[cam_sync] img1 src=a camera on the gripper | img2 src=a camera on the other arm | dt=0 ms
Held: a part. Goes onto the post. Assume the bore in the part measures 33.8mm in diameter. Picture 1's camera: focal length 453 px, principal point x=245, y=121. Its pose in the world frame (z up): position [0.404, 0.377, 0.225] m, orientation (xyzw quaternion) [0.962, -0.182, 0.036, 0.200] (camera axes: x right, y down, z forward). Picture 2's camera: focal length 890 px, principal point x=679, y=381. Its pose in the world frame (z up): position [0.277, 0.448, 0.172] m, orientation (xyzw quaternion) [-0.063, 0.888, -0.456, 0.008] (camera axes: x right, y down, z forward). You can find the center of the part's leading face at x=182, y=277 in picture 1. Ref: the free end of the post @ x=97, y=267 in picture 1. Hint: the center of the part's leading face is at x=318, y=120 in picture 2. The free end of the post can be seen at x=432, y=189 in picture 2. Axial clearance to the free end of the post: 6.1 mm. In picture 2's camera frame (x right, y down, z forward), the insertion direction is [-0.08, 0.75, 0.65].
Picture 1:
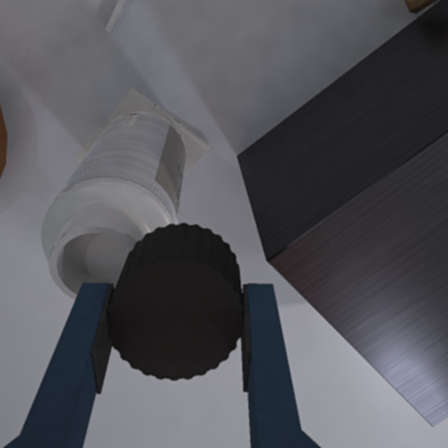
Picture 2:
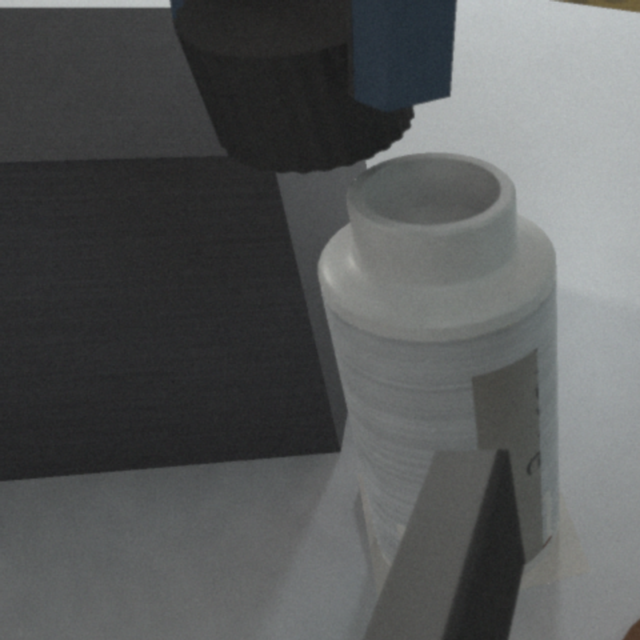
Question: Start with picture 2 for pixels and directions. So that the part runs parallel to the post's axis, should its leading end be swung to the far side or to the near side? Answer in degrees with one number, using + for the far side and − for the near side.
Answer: -5
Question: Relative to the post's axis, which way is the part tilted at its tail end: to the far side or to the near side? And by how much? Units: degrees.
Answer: Near side, 5 degrees
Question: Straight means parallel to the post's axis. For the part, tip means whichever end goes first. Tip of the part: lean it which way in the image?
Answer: Left
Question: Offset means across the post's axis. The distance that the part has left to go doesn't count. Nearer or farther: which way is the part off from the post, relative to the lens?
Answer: Farther
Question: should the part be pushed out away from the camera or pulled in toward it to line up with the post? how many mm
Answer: pulled in toward the camera, 20 mm
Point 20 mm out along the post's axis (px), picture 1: x=81, y=310
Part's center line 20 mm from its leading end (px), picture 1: x=176, y=315
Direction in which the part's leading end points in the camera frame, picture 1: [-0.06, -0.20, 0.98]
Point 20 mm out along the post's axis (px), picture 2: x=421, y=89
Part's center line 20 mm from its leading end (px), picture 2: x=289, y=22
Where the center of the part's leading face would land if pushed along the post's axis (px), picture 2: x=324, y=148
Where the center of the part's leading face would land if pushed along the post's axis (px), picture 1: x=183, y=265
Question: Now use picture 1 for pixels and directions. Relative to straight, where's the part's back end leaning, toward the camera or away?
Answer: It's leaning toward the camera.
